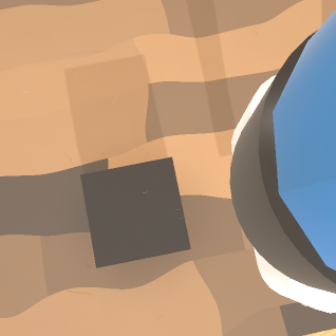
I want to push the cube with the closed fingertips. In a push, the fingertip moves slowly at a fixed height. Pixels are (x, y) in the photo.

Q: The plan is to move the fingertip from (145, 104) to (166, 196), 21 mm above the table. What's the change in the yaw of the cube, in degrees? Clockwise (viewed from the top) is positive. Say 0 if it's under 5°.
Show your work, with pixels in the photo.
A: In the photo, it goes mostly down.
The center of mass is at (138, 215).
The push's line passes right of the center of mass.
Pushing down, right of the center of mass, turns it clockwise.
Answer: 22
